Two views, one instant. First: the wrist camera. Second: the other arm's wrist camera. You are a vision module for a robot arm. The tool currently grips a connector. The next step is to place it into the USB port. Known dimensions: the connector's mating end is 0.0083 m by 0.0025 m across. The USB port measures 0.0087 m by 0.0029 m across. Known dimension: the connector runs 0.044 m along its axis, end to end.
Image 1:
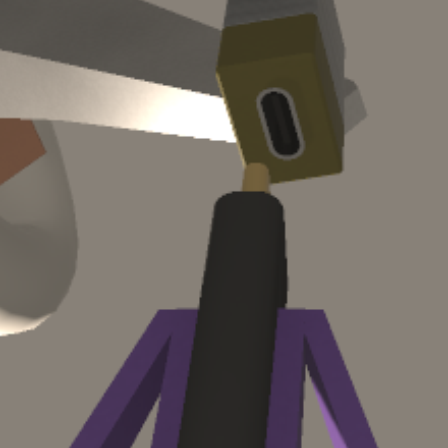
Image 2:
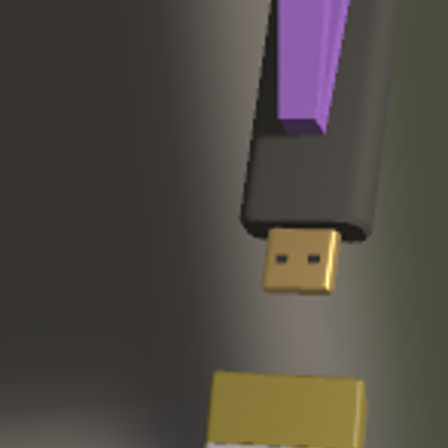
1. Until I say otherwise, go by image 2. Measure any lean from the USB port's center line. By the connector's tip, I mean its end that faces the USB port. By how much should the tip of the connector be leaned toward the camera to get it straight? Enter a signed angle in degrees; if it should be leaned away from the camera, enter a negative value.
2°
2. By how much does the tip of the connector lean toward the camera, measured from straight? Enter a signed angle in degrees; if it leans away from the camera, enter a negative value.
-2°
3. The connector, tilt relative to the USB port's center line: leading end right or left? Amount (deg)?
Left, 3°
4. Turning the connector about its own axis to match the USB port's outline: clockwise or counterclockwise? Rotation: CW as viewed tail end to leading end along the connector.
Counterclockwise
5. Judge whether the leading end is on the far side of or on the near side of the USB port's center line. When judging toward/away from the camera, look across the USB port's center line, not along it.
Near side
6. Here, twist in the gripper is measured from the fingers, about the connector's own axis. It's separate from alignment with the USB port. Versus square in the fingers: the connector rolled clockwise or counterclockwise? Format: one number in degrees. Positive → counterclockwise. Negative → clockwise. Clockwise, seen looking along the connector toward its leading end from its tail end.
0
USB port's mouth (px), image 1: (280, 124)
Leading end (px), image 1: (258, 191)
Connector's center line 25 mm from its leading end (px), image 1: (233, 403)
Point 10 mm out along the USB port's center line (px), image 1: (275, 185)
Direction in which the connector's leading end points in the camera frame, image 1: [0.00, -0.54, 0.84]
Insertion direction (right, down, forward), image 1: [-0.02, -0.49, 0.87]
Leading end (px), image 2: (296, 291)
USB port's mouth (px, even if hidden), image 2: (290, 388)
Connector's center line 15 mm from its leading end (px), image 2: (313, 164)
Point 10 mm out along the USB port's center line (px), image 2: (298, 302)
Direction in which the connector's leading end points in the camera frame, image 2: [-0.13, 0.97, -0.19]
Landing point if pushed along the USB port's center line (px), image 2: (289, 383)
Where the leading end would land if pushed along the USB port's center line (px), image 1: (264, 126)
